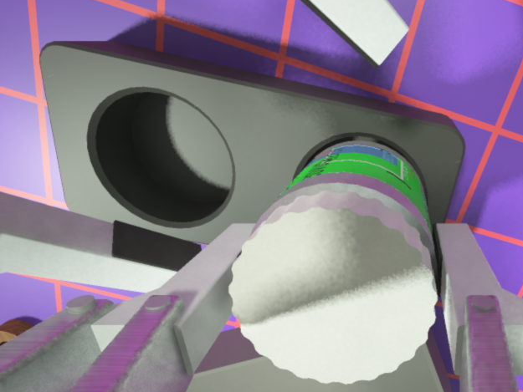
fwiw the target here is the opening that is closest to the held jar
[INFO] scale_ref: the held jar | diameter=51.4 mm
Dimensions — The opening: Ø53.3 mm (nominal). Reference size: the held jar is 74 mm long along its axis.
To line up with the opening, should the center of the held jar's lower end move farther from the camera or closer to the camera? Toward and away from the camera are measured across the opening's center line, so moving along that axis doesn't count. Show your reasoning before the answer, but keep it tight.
Leading end at (361, 204), opening at (359, 201)
Gap along the axis ≈ 5.8 mm
Pushed straight in, it lands at (362, 199)
Its miss has a component of 3.3 px closer to the camera
Scale that way ≈ 2.24 px/mm
Offset = 3.3 / 2.24 = 1.5 mm
Final answer: farther

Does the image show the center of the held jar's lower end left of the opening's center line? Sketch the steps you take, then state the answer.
Leading end at (361, 204), opening at (359, 201)
Gap along the axis ≈ 5.8 mm
Pushed straight in, it lands at (362, 199)
Its miss has a component of 2.6 px right
Scale that way ≈ 2.41 px/mm
Offset = 2.6 / 2.41 = 1.1 mm
Final answer: no

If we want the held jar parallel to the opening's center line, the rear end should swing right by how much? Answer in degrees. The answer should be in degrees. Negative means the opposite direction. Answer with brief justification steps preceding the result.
Leading end at (361, 204)
50 mm back along its center line: (346, 259)
If it were straight, that would be at (347, 266)
The difference has a component of 2.5 px left
At about 3.46 px/mm, that's 2.5 / 3.46 = 0.7 mm
Its rear end leans asin(0.7 / 50) = 1° that way, so its leading end points right
Final answer: +1

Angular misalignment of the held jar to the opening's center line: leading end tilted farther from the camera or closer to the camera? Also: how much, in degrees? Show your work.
Leading end at (361, 204)
50 mm back along its center line: (346, 259)
If it were straight, that would be at (347, 266)
The difference has a component of 6.5 px closer to the camera
At about 2.96 px/mm, that's 6.5 / 2.96 = 2.2 mm
Its rear end leans asin(2.2 / 50) = 3° that way, so its leading end points farther from the camera
Final answer: farther, 3°

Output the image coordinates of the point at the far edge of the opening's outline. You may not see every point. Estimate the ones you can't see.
(346, 255)

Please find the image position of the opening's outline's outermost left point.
(296, 185)

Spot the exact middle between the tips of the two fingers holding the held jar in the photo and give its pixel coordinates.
(350, 241)

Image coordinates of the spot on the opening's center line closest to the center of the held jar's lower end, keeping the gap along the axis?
(358, 207)
